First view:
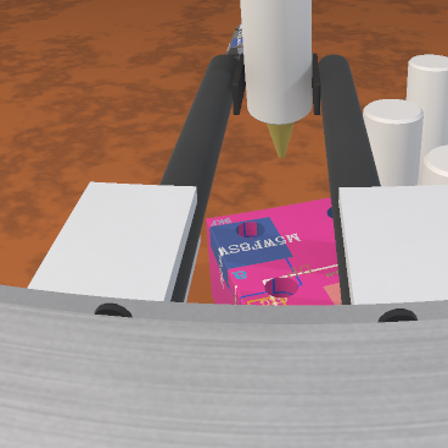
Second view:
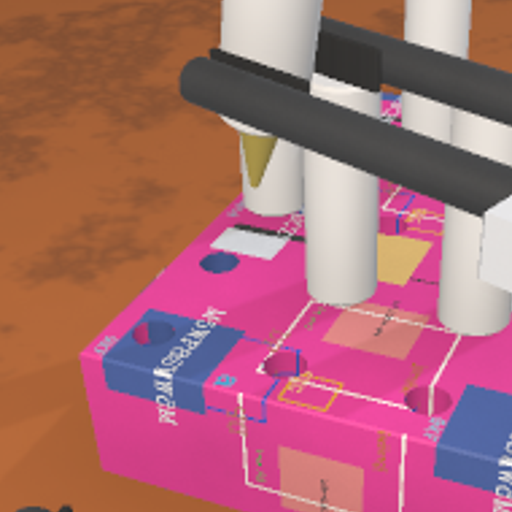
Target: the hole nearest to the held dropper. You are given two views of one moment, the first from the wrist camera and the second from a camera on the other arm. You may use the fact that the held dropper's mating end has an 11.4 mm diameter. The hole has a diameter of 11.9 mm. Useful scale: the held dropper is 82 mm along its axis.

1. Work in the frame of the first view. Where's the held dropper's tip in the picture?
(281, 155)
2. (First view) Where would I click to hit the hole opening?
(281, 287)
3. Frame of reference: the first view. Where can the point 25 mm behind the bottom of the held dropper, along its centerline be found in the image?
(279, 91)
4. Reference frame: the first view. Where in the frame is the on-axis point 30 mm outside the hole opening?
(280, 216)
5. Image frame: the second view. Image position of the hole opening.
(284, 365)
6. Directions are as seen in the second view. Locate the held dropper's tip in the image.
(254, 184)
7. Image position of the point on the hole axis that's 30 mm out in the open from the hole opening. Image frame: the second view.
(280, 265)
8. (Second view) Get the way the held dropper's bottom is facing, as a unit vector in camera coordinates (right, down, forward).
[-0.13, 0.63, 0.76]
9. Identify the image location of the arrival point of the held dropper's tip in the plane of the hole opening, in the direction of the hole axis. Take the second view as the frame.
(264, 352)
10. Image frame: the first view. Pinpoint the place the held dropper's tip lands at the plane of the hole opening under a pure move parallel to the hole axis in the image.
(283, 273)
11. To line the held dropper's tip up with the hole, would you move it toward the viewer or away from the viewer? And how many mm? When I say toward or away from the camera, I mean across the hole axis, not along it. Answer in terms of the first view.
7.9 mm toward
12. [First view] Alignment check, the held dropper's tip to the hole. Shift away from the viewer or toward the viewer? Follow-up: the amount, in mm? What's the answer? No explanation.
7.9 mm toward
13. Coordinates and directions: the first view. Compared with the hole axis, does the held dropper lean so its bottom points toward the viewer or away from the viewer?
away
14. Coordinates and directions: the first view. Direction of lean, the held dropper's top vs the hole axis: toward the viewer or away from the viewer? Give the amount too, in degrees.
12° toward
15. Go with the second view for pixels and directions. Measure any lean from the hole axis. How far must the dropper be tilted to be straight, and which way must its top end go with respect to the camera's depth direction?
10 degrees, top end away from the camera
